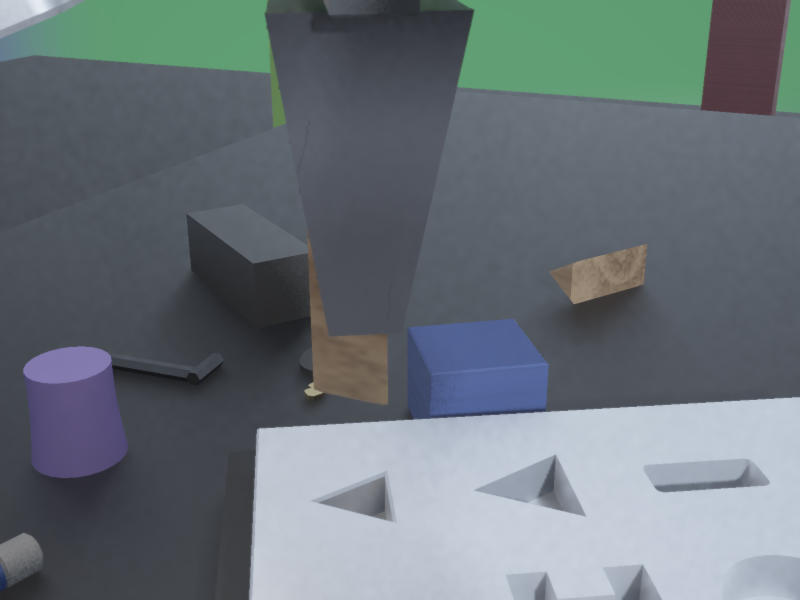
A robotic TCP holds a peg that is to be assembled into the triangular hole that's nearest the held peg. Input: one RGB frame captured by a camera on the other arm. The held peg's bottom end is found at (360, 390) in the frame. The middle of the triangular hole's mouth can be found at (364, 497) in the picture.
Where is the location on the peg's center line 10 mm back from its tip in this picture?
(360, 356)
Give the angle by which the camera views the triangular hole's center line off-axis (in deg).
57 degrees
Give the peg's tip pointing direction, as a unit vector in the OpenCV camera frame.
[0.01, 0.93, 0.37]
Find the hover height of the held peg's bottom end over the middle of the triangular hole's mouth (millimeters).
33.3 mm
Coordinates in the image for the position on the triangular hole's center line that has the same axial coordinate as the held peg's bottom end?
(362, 390)
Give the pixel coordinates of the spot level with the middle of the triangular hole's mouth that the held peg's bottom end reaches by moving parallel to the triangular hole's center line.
(363, 497)
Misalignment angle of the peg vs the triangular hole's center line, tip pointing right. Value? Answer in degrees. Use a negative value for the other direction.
0
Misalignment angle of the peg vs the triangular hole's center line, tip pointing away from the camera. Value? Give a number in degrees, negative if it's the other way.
0
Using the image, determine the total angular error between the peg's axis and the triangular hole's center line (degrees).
0 degrees
